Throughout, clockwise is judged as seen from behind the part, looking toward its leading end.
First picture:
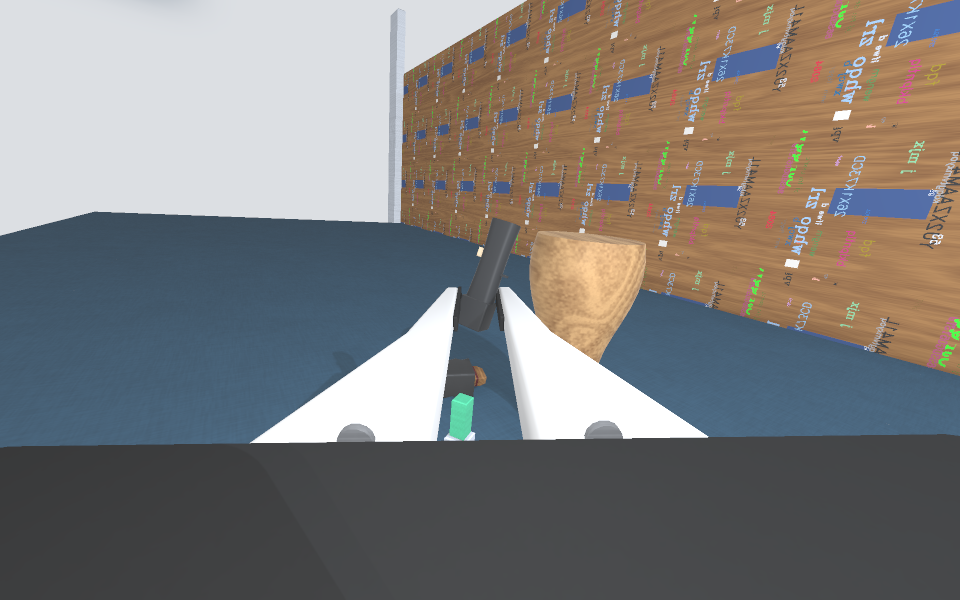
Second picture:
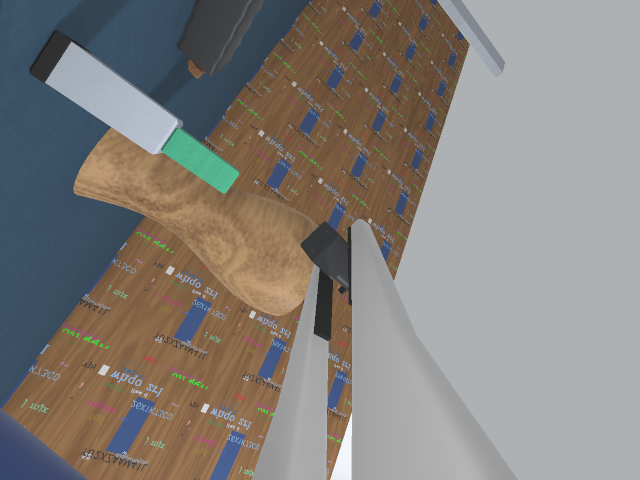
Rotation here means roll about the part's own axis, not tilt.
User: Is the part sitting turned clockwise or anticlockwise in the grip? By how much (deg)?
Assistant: Clockwise, 23 deg
